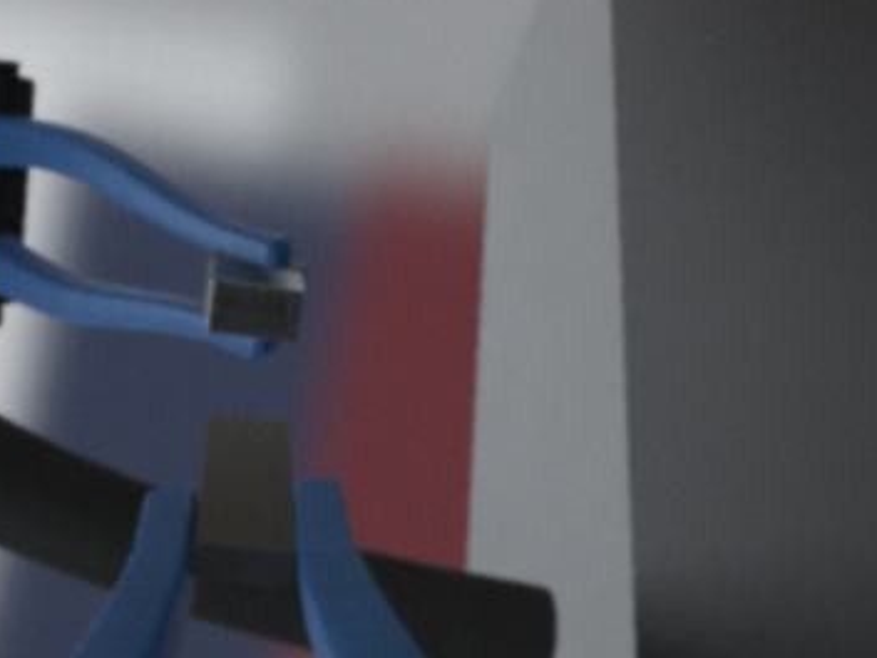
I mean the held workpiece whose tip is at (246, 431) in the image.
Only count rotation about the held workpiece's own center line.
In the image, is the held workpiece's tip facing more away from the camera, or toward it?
away
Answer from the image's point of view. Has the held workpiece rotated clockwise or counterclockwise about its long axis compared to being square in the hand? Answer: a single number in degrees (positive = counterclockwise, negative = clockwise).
-12
